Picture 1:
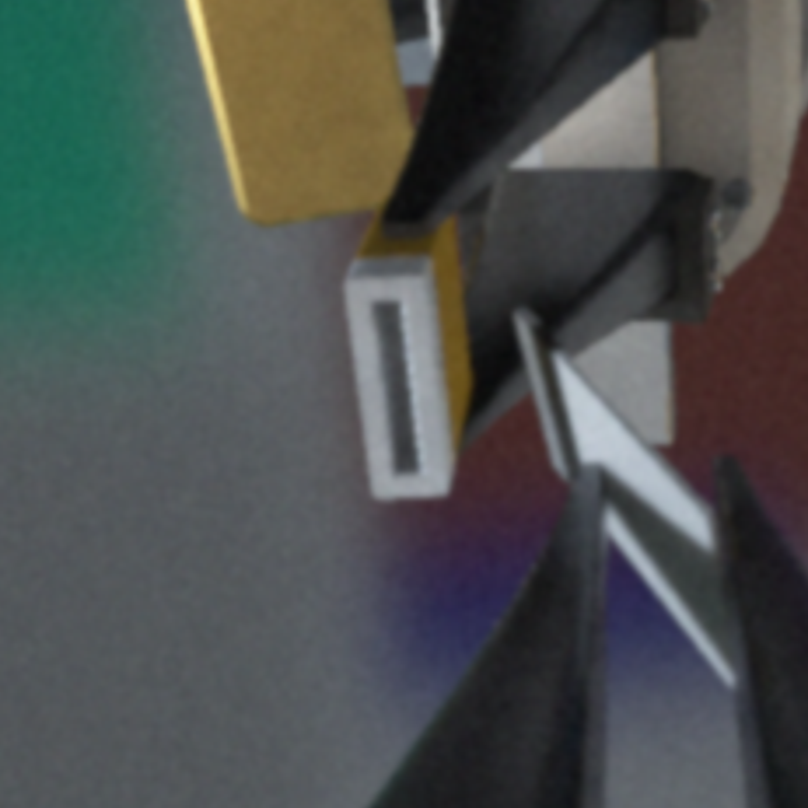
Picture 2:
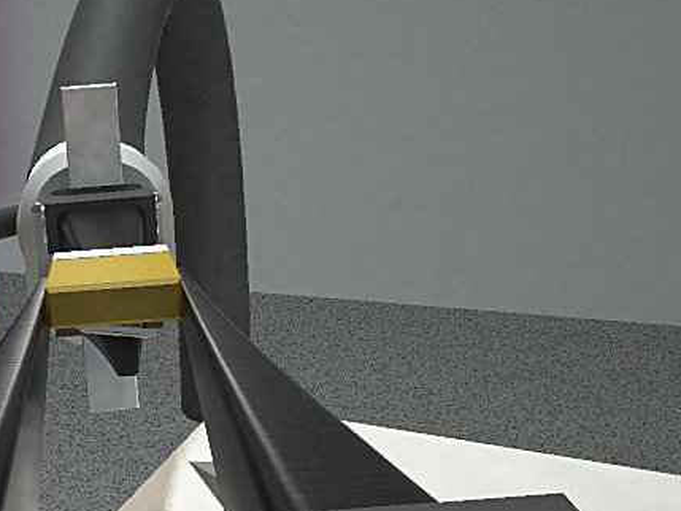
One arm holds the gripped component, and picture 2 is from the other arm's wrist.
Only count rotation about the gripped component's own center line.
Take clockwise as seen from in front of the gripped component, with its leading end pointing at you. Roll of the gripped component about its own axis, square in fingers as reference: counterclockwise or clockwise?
clockwise

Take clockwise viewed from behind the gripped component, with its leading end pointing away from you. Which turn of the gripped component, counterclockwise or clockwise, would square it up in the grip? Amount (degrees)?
clockwise, 9°

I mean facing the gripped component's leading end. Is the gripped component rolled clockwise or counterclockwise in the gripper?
clockwise

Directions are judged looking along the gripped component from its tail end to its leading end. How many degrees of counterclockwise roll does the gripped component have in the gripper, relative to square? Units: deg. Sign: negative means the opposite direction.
9

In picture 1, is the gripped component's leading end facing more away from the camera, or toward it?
away
